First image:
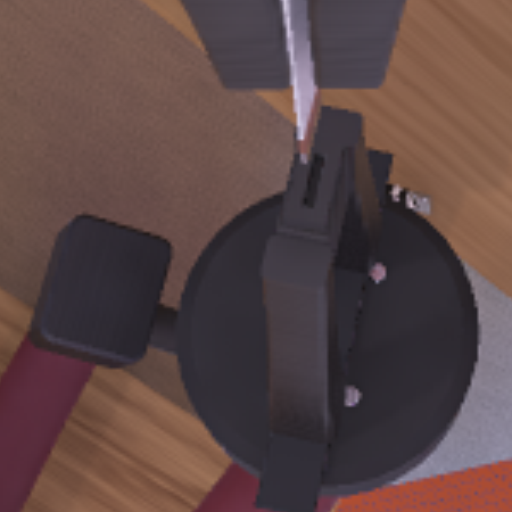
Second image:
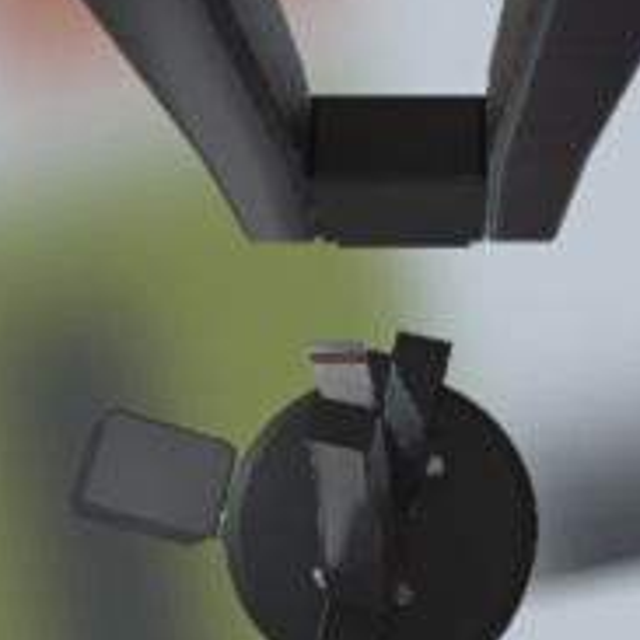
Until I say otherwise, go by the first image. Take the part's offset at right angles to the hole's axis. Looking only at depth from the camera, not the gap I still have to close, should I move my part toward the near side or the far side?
Toward the far side.

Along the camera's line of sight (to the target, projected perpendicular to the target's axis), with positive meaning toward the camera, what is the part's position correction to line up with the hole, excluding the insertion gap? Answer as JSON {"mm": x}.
{"mm": -14.6}

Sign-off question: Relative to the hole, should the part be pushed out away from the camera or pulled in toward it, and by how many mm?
Out away from the camera, 14.6 mm

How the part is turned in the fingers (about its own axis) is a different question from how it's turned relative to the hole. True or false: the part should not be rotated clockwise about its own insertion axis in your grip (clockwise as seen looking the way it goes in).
True

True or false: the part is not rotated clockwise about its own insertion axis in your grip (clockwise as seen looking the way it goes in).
False
